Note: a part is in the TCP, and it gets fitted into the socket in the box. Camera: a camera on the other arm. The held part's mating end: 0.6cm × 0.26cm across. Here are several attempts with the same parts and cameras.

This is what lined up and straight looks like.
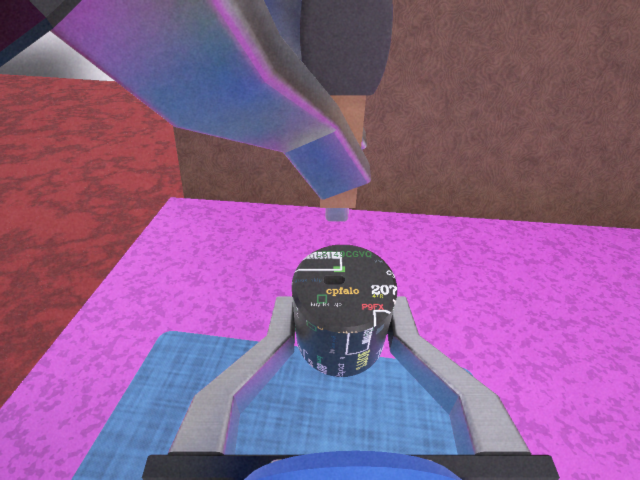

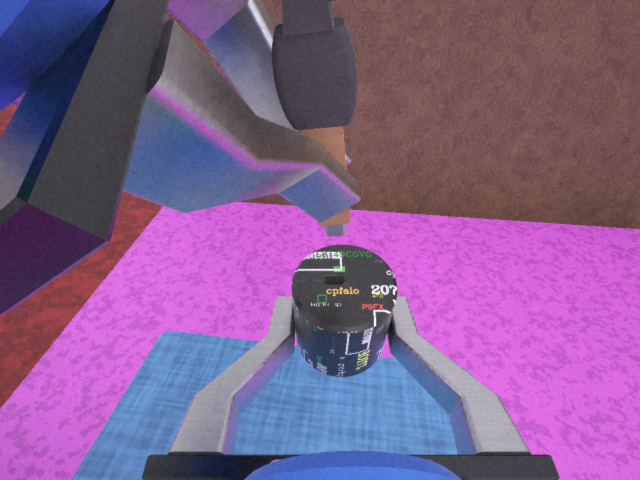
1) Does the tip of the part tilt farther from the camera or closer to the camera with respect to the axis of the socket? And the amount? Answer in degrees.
1° farther
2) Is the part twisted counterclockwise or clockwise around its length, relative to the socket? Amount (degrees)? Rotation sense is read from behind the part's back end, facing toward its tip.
1° clockwise
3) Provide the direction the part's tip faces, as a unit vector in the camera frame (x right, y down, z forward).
[0.12, 0.63, 0.76]

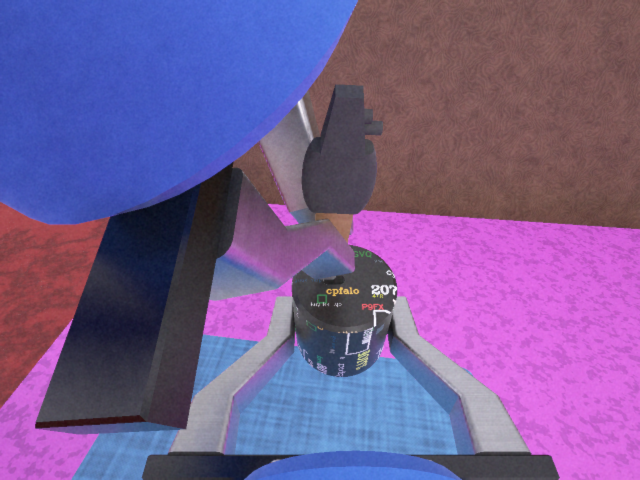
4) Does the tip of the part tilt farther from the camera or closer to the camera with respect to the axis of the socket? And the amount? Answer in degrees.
8° farther
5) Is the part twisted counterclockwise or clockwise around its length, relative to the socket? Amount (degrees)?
1° clockwise
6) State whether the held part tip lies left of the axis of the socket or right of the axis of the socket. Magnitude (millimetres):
3 mm left
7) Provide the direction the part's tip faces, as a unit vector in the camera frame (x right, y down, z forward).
[-0.05, 0.53, 0.85]

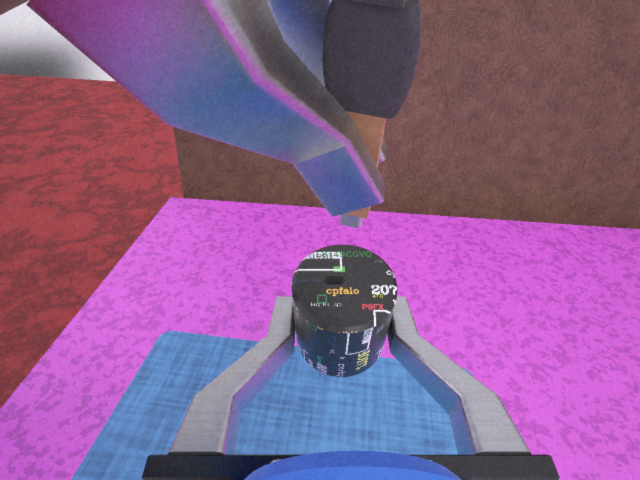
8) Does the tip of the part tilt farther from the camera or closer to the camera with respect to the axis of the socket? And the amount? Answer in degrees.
6° farther
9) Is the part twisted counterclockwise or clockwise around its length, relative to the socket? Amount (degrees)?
16° clockwise
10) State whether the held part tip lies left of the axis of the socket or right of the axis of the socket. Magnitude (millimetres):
4 mm right
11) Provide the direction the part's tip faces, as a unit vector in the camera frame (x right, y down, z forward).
[-0.01, 0.56, 0.83]

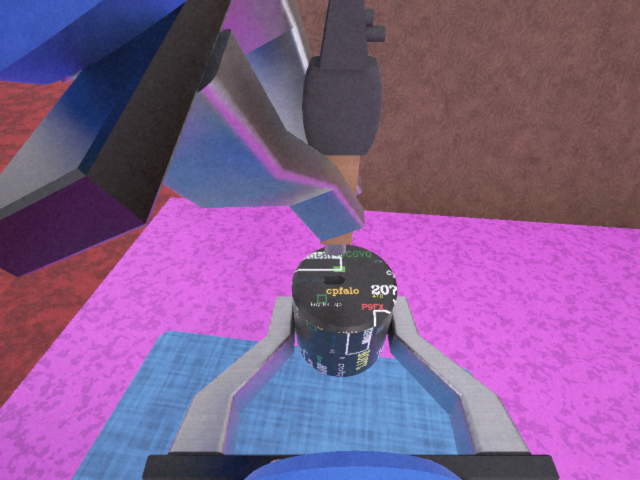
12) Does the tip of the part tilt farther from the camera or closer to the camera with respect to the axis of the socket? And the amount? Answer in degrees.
0°
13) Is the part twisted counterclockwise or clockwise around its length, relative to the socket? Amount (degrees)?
0°
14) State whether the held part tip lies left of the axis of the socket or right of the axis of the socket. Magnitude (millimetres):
0 mm
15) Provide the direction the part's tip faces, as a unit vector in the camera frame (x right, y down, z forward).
[0.00, 0.65, 0.76]

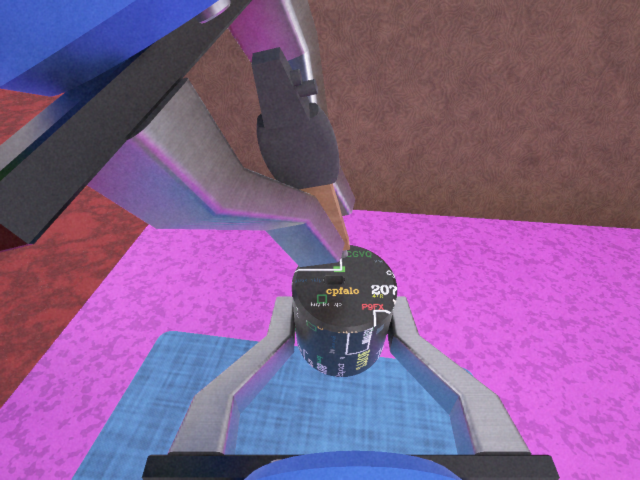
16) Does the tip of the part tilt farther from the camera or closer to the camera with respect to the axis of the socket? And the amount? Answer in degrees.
9° farther
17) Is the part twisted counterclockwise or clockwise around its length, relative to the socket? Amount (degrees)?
1° counterclockwise
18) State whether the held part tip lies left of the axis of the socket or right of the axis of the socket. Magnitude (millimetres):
1 mm right
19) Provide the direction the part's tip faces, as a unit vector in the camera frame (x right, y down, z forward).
[0.21, 0.51, 0.83]

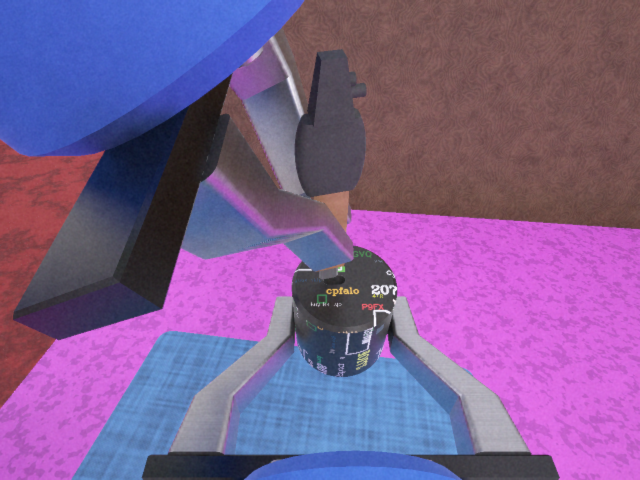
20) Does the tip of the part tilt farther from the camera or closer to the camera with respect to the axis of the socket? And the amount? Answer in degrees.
0°
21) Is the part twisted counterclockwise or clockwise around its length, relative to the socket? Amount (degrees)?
14° counterclockwise
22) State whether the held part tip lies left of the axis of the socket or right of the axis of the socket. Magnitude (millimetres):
2 mm left
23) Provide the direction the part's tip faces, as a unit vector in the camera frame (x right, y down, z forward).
[0.00, 0.65, 0.76]

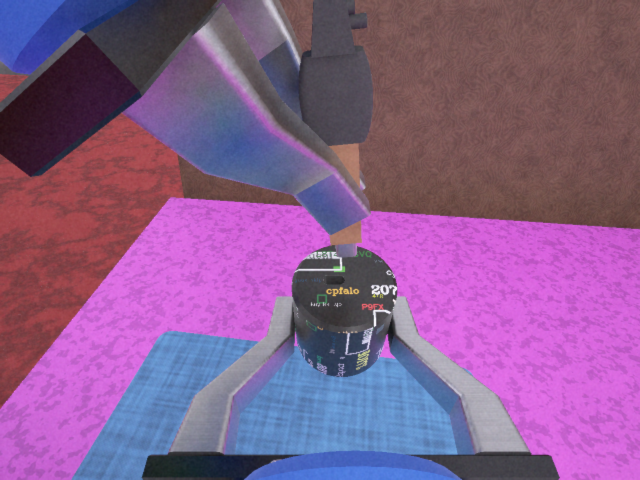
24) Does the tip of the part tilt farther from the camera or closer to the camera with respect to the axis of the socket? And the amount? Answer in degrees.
8° closer
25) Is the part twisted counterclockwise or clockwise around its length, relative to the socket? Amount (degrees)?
1° counterclockwise
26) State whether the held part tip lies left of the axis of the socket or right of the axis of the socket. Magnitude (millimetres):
3 mm right
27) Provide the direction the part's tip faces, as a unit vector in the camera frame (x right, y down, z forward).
[0.09, 0.75, 0.65]
